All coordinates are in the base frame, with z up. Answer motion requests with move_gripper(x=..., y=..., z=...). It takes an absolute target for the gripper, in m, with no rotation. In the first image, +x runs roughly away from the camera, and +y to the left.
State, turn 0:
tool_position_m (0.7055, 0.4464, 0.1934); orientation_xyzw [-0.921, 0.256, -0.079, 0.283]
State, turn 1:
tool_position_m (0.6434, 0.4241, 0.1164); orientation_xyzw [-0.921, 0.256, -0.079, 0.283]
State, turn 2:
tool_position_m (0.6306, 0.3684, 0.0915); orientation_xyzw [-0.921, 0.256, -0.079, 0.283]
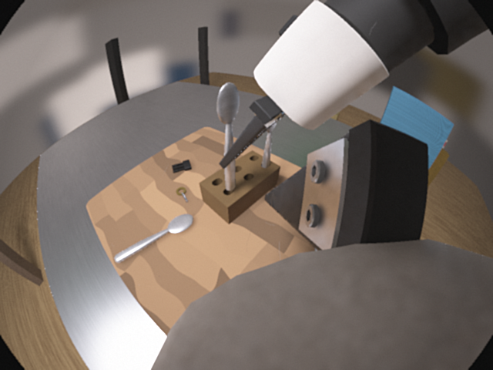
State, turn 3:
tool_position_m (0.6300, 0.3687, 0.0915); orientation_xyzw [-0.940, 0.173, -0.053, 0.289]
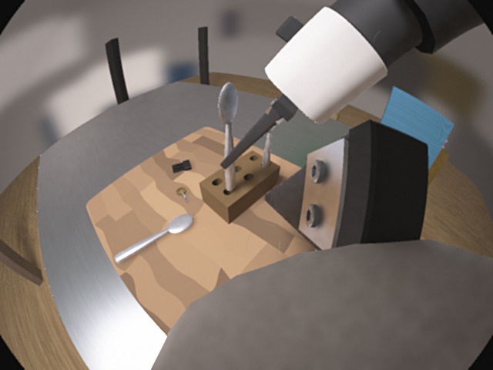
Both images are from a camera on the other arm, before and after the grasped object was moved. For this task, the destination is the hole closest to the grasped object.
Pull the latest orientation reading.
[-0.940, 0.173, -0.053, 0.289]

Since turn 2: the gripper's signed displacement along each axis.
(-0.0006, 0.0003, 0.0000)
